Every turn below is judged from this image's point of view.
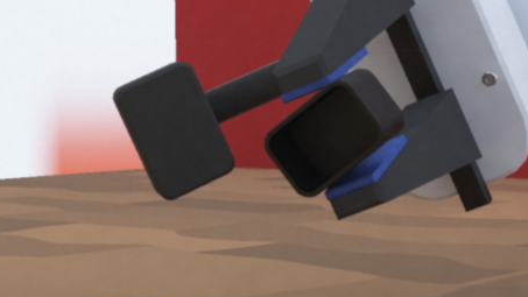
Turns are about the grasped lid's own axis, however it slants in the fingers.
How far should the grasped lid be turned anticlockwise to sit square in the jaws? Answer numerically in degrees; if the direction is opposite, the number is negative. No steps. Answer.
-16
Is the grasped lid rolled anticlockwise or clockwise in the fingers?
anticlockwise
